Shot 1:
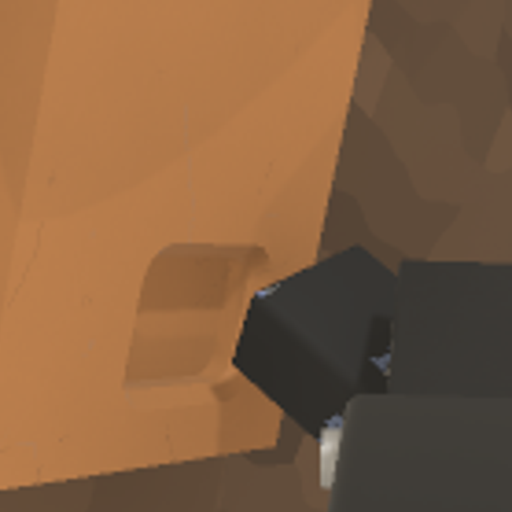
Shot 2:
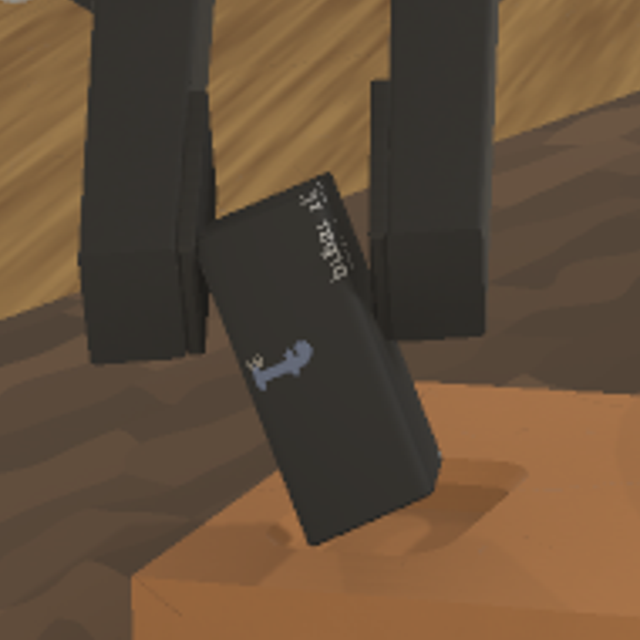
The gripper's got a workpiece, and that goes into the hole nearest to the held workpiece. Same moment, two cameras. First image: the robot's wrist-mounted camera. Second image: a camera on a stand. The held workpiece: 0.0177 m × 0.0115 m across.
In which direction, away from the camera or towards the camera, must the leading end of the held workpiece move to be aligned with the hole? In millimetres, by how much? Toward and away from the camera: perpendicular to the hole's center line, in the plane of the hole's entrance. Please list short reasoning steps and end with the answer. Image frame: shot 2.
Shot 2: tip at (378, 503), hole at (400, 503)
Shot 1: tip at (296, 303), hole at (201, 326)
Let g be the gap along the axis, d the offset away from shot 2's camera, and s the offset to the right in shot 2
s ≈ -1.9 mm
In shot 2 it looks 0.1 mm out along the axis: 0.94 g + 0.33 d = 0.1
In shot 1 it looks 9.1 mm out along the axis: 0.85 g - 0.42 d - 0.33 s = 9.1
Solving: g = 4.2 mm, d = -11.7 mm
So: 11.7 mm away
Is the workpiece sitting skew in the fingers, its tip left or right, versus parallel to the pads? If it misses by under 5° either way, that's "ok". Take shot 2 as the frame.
Right
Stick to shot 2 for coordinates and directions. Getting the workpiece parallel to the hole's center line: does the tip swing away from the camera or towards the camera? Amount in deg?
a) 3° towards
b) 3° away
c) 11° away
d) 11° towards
c
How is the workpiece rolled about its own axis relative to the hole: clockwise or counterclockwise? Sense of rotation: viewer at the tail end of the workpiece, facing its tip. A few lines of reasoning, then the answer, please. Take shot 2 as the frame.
Across its tip, its midline runs from (316, 530) to (440, 476)
Matched to the hole, that would run from (323, 523) to (433, 483)
So it's rolled about 24° counterclockwise
So: Counterclockwise
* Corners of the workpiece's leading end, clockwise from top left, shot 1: (251, 291), (362, 239), (336, 313), (227, 368)
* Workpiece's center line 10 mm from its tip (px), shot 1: (359, 358)
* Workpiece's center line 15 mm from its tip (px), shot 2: (316, 342)
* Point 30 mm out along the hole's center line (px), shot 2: (390, 177)
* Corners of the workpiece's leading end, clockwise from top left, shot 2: (324, 512), (445, 458), (435, 494), (307, 550)
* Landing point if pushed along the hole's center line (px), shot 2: (380, 551)
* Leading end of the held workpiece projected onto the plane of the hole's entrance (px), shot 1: (264, 293)
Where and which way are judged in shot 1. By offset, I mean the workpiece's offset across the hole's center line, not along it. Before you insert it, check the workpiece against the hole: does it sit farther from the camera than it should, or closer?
Farther
